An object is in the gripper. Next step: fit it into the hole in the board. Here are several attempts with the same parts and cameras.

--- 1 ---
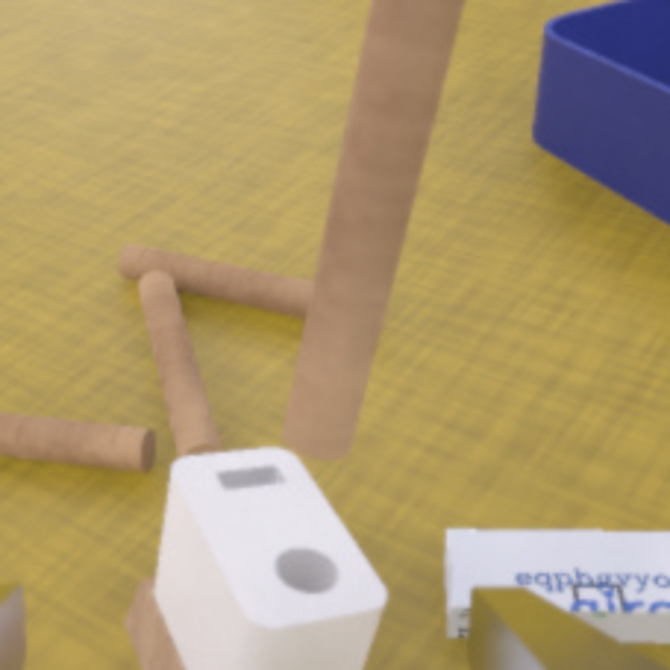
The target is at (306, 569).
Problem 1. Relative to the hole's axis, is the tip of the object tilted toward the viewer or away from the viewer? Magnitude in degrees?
3° toward

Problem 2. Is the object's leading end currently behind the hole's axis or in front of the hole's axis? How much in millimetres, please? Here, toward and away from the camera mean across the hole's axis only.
1.5 mm behind

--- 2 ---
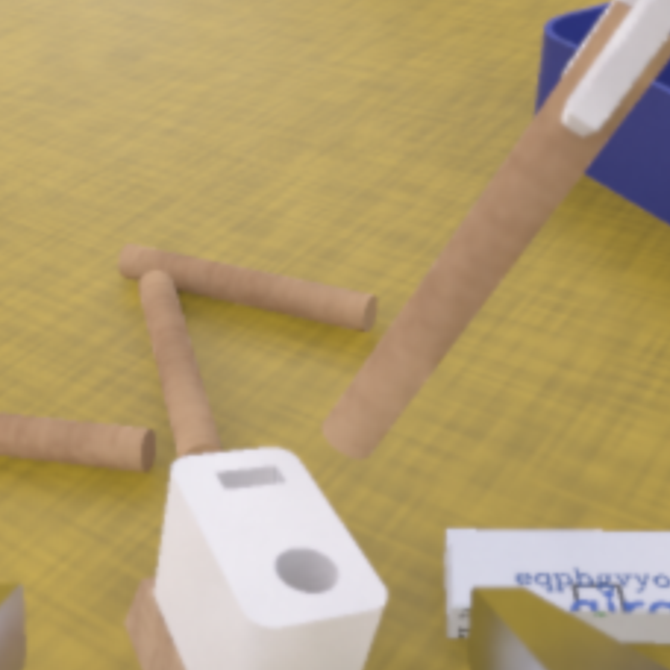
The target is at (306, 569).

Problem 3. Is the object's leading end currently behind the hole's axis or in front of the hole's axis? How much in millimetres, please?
31.1 mm behind

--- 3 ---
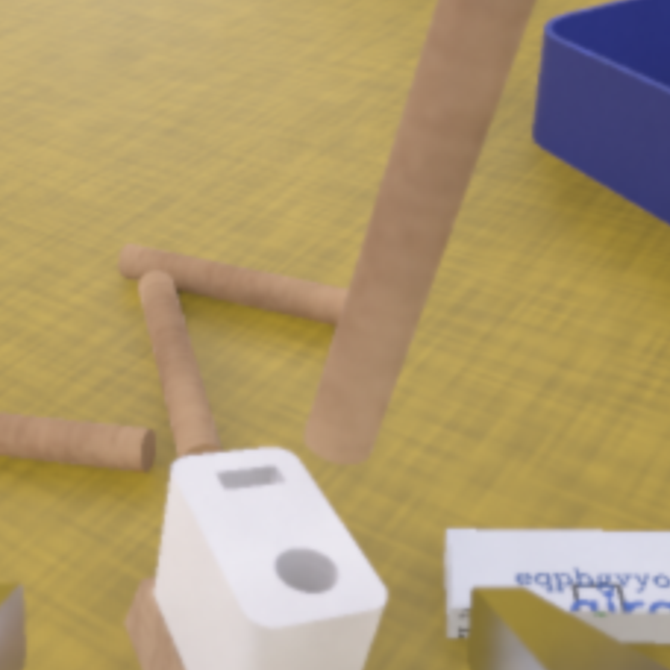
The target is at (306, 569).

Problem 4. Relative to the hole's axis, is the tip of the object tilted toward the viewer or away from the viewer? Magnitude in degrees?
1° toward

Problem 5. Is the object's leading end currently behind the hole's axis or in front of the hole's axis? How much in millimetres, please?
2.8 mm behind

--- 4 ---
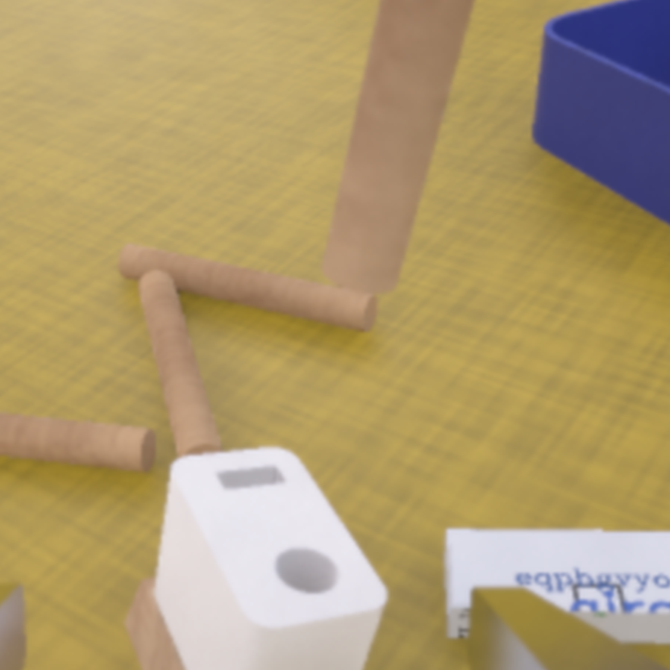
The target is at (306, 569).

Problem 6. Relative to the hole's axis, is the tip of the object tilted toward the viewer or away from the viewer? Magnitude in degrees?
1° away

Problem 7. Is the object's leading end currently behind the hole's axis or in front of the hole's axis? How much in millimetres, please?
4.2 mm behind

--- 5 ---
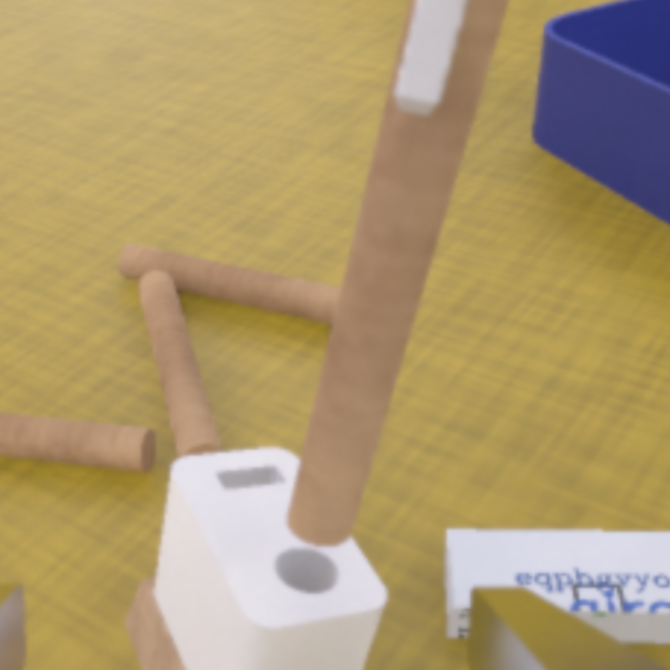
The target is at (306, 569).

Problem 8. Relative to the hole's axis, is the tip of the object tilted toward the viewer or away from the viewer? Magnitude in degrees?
0°

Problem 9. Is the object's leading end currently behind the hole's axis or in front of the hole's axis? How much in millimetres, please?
0.0 mm

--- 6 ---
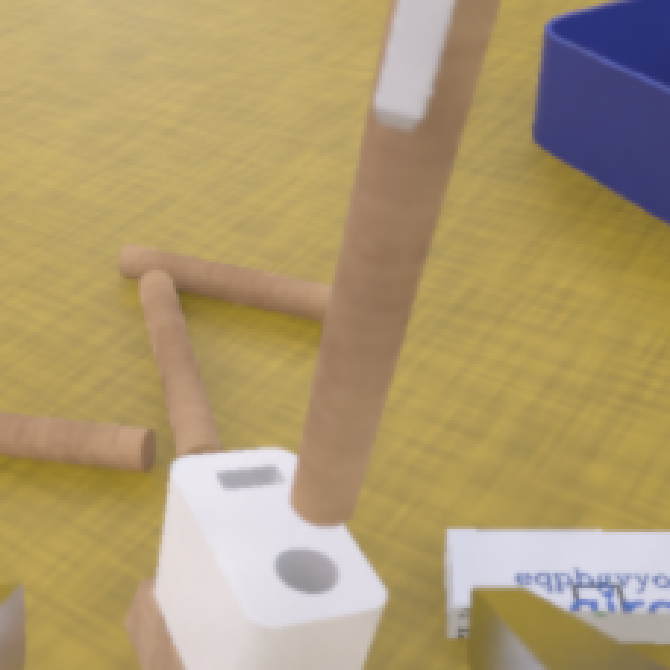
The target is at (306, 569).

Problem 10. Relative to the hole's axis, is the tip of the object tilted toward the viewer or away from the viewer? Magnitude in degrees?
11° away

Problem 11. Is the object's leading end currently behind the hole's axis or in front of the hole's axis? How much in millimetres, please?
2.2 mm behind

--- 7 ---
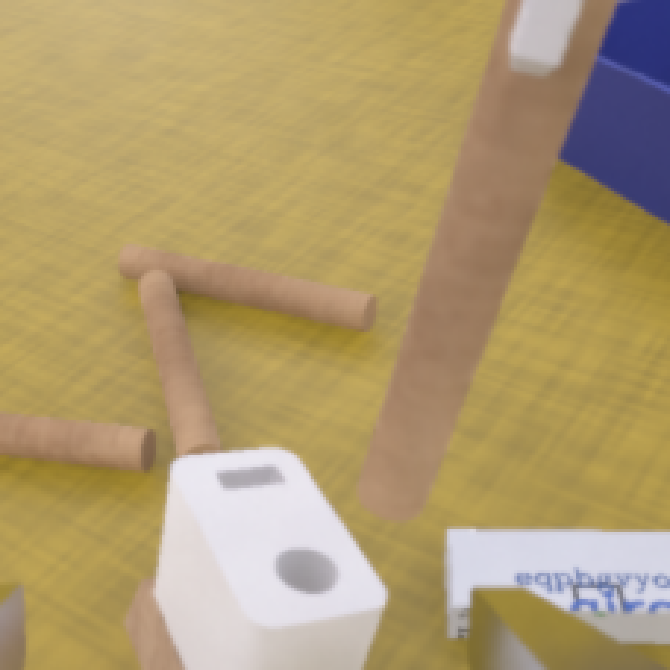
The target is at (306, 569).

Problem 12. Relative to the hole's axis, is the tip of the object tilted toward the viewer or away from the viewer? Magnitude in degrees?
6° away

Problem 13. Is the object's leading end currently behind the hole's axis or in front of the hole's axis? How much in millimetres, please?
0.2 mm in front

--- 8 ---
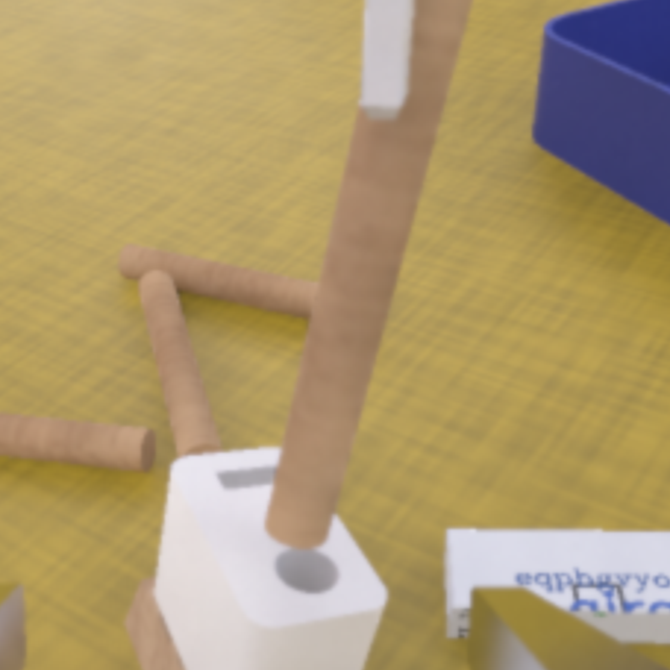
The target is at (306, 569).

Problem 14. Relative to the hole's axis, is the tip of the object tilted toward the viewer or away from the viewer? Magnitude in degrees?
6° toward

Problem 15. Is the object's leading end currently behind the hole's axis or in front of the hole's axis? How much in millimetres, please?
1.6 mm behind
